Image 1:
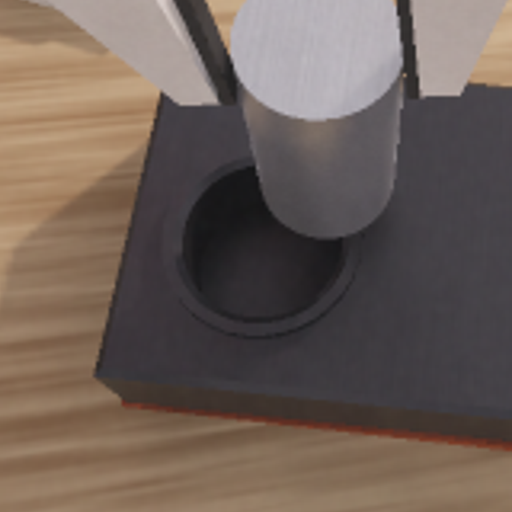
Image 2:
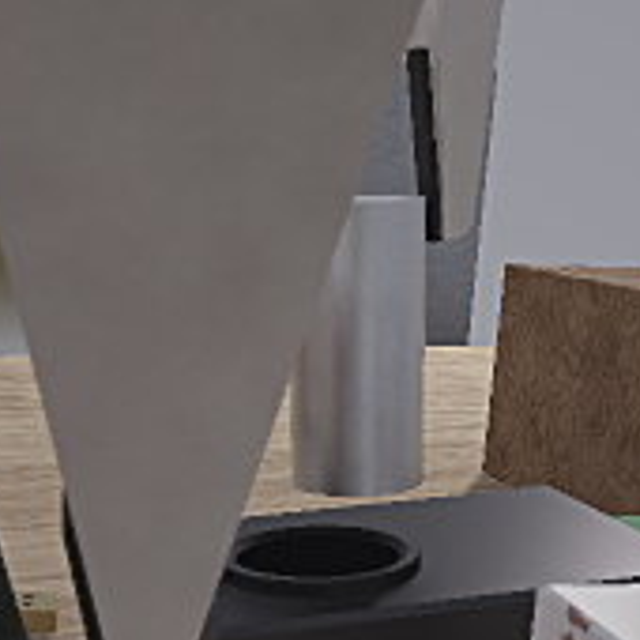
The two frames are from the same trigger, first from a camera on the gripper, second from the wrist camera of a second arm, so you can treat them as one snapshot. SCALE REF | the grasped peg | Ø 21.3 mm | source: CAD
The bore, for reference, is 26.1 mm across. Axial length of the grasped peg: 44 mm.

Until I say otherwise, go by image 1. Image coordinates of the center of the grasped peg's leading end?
(327, 174)

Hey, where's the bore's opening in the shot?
(262, 236)

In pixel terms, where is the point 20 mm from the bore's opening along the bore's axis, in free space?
(250, 193)

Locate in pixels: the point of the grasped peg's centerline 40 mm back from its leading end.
(319, 54)

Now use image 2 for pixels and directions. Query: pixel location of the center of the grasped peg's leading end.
(357, 481)

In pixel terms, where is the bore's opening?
(317, 550)

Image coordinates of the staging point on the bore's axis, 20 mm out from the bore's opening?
(315, 423)

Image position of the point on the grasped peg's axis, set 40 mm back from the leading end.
(355, 223)

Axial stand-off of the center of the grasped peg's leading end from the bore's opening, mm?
8 mm

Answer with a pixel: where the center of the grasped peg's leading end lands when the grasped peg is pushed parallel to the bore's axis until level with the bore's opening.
(357, 529)

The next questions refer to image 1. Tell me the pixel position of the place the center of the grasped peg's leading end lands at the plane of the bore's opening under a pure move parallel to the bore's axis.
(329, 192)

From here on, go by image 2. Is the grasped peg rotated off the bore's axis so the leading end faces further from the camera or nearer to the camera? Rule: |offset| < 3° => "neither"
neither

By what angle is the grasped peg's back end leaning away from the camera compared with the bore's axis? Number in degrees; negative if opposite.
0.8

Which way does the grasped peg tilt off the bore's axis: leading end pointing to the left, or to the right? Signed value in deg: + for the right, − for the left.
0.0

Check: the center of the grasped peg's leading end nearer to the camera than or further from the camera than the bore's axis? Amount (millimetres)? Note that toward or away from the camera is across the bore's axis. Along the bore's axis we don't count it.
further, 11 mm

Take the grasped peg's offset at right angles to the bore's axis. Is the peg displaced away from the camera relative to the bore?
Yes
